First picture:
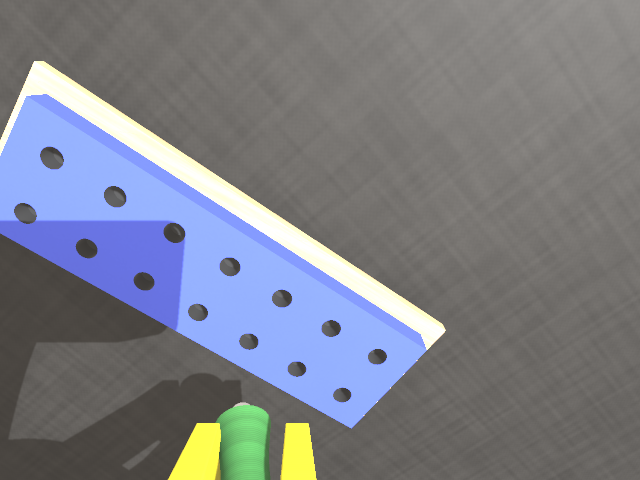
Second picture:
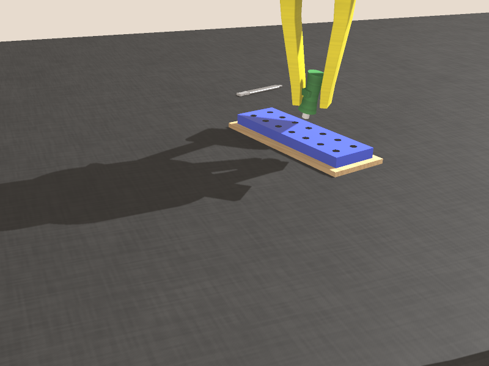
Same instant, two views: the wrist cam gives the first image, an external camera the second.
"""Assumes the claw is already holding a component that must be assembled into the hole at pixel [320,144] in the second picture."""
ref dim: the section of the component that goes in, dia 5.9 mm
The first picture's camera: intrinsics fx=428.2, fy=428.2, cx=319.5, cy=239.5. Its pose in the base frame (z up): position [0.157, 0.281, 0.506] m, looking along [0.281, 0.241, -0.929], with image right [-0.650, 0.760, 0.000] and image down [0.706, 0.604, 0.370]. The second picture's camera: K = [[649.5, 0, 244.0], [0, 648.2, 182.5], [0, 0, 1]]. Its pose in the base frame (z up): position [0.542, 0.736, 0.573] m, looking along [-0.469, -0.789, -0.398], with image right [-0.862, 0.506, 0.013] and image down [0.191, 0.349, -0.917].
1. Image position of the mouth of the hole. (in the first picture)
(296,369)
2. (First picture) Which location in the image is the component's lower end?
(242,410)
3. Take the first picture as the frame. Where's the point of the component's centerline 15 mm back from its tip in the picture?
(244,454)
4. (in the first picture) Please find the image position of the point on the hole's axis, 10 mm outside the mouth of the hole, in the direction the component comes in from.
(295,390)
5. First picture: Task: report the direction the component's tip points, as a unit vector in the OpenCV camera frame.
[-0.20, -0.39, 0.90]
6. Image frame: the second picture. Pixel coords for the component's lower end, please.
(305,117)
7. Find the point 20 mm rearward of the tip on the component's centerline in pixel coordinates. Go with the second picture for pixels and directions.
(311,95)
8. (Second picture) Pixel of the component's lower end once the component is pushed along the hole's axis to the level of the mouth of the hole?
(304,141)
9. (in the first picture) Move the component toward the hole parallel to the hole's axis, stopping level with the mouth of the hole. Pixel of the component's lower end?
(252,363)
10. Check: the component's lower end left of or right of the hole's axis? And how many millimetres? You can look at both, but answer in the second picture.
13.6 mm left
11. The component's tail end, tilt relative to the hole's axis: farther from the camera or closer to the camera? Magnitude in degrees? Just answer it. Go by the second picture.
4.0 degrees closer
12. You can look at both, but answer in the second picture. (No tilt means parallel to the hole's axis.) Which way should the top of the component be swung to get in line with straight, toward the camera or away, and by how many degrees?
Away from the camera, 4.0°
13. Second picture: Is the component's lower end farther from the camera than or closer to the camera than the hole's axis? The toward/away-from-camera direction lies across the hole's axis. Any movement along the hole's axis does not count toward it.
Farther
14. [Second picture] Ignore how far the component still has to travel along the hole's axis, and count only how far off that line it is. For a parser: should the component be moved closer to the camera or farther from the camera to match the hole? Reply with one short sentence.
It should be moved closer to the camera.
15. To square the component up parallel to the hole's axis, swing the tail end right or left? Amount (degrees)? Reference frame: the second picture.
11.2 degrees left
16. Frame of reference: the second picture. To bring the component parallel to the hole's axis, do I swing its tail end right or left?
Left
